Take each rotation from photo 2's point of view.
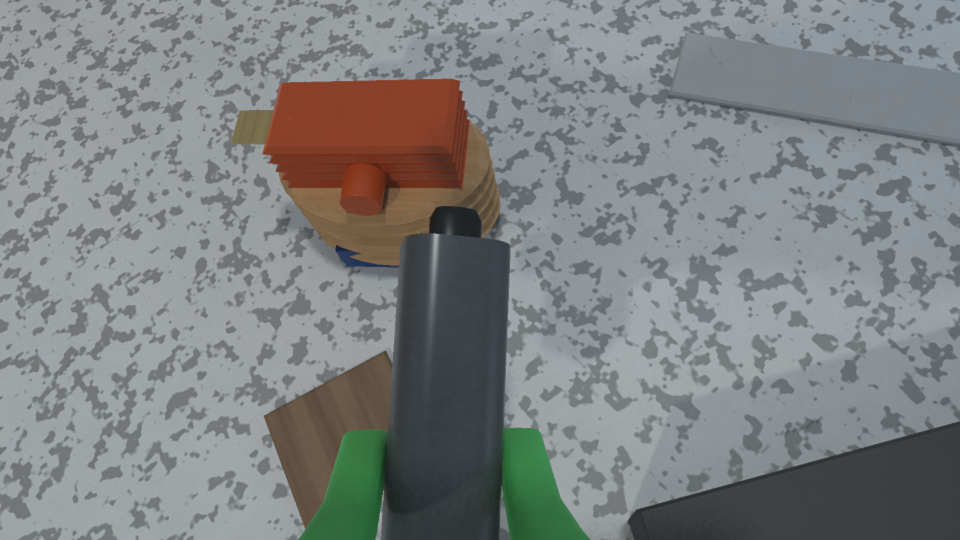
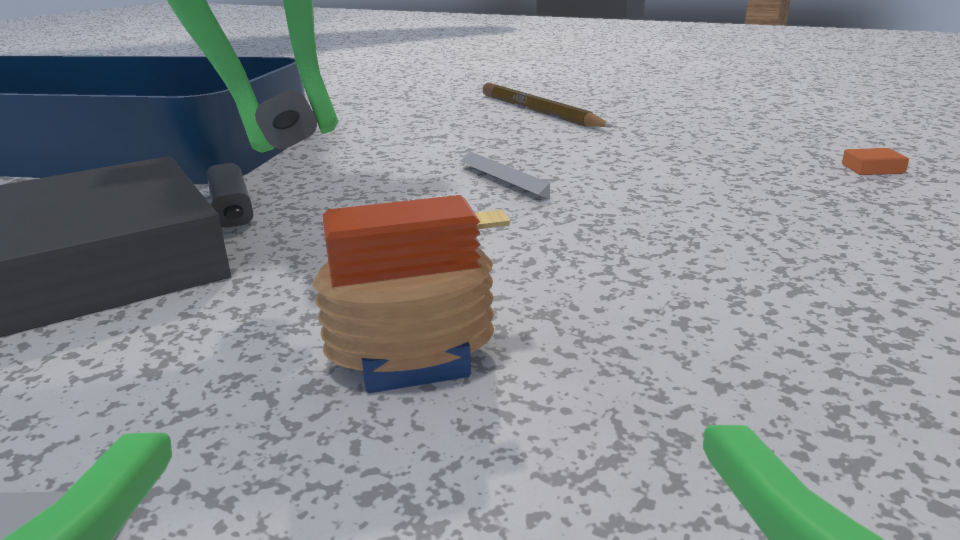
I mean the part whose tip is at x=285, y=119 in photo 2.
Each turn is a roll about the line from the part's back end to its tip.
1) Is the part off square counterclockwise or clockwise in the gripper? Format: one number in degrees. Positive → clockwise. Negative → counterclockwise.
-9.7
